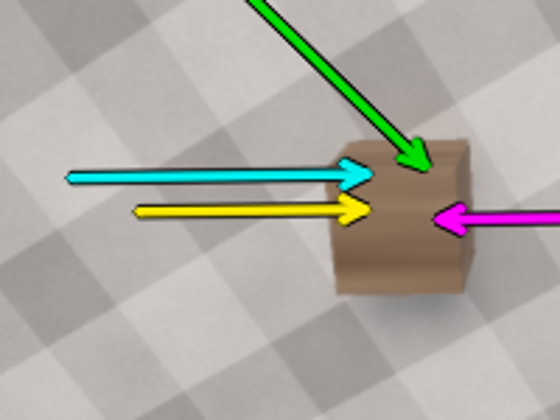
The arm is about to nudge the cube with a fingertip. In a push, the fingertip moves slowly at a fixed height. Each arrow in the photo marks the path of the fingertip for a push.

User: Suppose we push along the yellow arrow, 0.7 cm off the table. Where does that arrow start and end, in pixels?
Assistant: From (138, 212) to (364, 209)

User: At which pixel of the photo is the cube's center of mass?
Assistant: (404, 215)

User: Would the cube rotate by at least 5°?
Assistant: No
